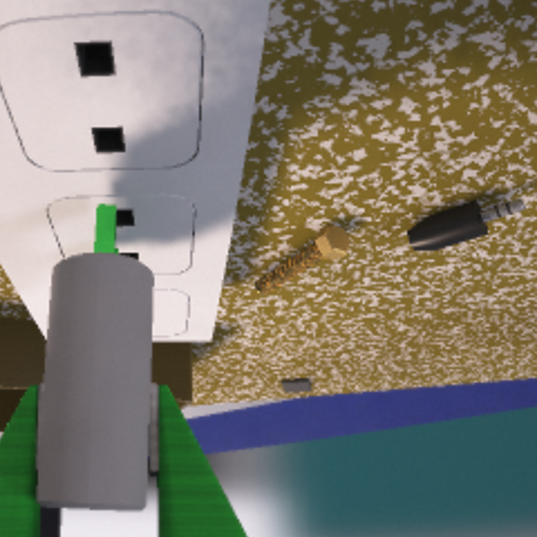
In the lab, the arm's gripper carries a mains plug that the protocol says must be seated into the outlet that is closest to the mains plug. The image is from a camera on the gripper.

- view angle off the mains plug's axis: 64°
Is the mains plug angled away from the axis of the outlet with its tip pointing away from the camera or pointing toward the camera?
toward
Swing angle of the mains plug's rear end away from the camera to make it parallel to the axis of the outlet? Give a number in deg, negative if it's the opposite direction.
-3
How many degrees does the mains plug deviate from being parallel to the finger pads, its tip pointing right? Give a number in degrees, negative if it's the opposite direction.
+2
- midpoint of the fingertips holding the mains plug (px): [98, 388]
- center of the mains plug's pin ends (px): [109, 232]
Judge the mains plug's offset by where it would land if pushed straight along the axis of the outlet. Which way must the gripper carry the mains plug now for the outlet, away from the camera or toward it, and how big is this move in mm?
Away from the camera, 9.5 mm.
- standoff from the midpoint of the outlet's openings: 3.2 mm
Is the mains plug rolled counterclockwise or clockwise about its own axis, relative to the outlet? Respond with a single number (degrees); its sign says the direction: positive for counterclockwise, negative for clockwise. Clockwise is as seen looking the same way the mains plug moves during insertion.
-4
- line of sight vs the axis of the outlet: 62°
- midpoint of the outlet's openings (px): [124, 240]
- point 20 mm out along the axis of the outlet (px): [123, 315]
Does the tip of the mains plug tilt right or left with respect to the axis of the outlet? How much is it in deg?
1° right
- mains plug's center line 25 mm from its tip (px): [103, 335]
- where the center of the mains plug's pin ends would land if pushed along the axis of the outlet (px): [109, 220]
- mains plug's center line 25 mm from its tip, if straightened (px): [105, 334]
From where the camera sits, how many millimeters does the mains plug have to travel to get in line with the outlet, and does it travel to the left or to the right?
3.8 mm, to the right
